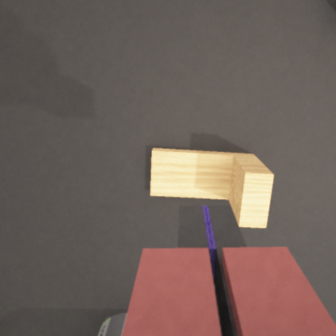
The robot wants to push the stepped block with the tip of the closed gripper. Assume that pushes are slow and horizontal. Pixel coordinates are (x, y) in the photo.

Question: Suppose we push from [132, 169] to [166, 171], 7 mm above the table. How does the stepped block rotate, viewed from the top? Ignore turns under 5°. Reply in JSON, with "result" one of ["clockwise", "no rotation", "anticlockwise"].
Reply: {"result": "no rotation"}

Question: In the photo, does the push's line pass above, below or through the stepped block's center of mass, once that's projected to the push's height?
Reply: Through it

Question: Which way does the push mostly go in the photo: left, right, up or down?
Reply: right
